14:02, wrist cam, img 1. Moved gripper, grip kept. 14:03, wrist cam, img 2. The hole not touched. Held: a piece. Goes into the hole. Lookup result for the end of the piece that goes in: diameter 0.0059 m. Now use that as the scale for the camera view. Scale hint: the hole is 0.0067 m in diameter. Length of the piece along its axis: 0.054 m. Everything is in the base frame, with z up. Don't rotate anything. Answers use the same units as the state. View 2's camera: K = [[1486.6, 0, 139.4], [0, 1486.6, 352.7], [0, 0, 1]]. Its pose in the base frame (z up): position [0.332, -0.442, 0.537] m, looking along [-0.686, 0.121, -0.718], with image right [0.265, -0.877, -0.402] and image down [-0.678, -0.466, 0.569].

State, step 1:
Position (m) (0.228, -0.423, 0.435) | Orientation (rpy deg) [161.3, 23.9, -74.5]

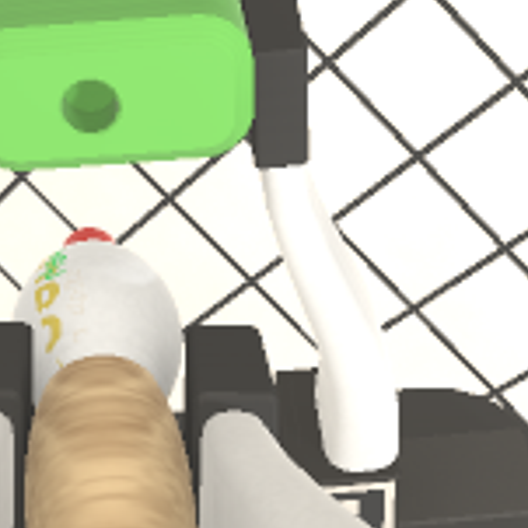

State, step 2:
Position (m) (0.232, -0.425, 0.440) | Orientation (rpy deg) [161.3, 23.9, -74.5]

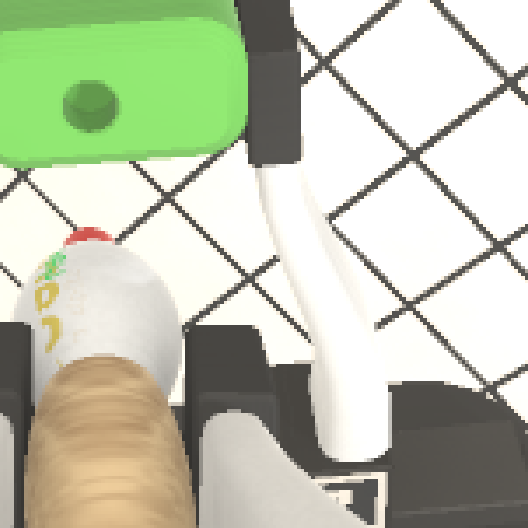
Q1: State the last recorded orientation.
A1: [161.3, 23.9, -74.5]
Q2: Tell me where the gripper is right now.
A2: (0.232, -0.425, 0.440)
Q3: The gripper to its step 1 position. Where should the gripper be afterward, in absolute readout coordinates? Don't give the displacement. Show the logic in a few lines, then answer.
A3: Now at (0.232, -0.425, 0.440)
Move by (-0.004, 0.002, -0.005)
x: 0.232 - 0.004 = 0.228
y: -0.425 + 0.002 = -0.423
z: 0.440 - 0.005 = 0.435
Answer: (0.228, -0.423, 0.435)
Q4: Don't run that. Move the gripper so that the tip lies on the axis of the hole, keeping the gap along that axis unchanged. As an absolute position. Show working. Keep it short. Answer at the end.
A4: Now at (0.232, -0.425, 0.440)
Move by (0.004, 0.001, 0.000)
x: 0.232 + 0.004 = 0.236
y: -0.425 + 0.001 = -0.424
z: 0.440 + 0.000 = 0.440
Answer: (0.236, -0.424, 0.440)
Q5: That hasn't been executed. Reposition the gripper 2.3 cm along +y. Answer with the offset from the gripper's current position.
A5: (0.000, 0.023, 0.000)
